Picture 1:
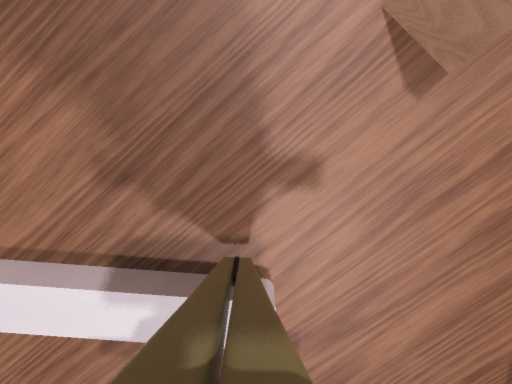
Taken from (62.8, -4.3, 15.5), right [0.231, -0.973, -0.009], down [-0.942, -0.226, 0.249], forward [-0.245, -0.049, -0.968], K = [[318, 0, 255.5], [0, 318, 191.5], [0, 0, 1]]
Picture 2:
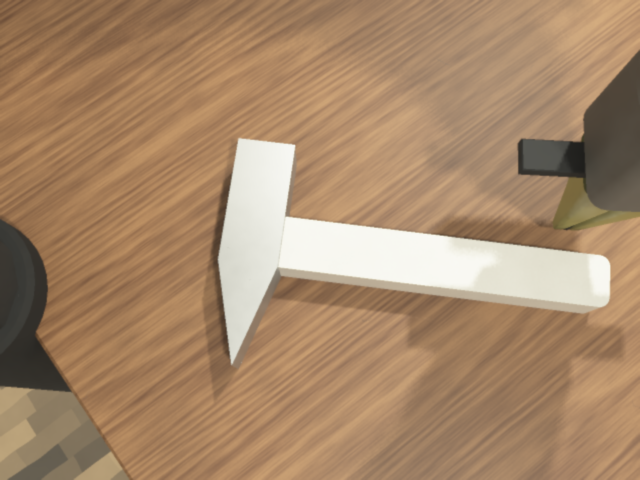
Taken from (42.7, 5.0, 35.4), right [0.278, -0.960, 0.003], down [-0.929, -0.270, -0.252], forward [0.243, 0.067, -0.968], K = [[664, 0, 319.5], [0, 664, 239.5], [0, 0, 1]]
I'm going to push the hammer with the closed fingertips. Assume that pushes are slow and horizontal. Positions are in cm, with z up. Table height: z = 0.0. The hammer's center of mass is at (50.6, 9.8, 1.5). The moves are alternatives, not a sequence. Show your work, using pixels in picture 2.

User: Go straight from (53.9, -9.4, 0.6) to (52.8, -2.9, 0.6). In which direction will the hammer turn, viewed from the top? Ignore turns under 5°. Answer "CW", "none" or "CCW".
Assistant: Center of mass: (272, 237)
Path: (635, 282) to (511, 268)
The line of the push goes through the center of mass.
That leaves almost no lever to turn it.
Answer: none

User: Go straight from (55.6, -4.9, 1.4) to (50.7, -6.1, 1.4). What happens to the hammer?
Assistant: Center of mass: (272, 237)
Path: (565, 225) to (568, 319)
Looking along the push, its line passes 15.5 cm left of the center of mass.
Pushing on the left turns it clockwise.
Answer: It slides, and turns clockwise by about 15° (seen from above).

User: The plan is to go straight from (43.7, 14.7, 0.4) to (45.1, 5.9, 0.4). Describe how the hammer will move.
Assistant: Center of mass: (272, 237)
Path: (145, 341) to (314, 362)
Looking along the push, its line passes 6.1 cm right of the center of mass.
Pushing on the right turns it counterclockwise.
Answer: It slides, and turns counterclockwise by about 35° (seen from above).

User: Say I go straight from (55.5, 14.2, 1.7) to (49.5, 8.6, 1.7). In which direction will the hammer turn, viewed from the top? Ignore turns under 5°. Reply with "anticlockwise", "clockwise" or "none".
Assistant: Center of mass: (272, 237)
Path: (222, 132) to (287, 263)
Looking along the push, its line passes 0.1 cm left of the center of mass.
The fingertip meets that side 57° from head-on, so it slides along it, and the force ends up left of the center of mass.
That turns it clockwise.
Answer: clockwise

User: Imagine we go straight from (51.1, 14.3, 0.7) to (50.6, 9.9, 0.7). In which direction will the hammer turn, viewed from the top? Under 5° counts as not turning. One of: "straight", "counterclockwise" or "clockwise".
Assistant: Center of mass: (272, 237)
Path: (196, 211) to (271, 242)
Looking along the push, its line passes 0.1 cm right of the center of mass.
That leaves almost no lever to turn it.
Answer: straight
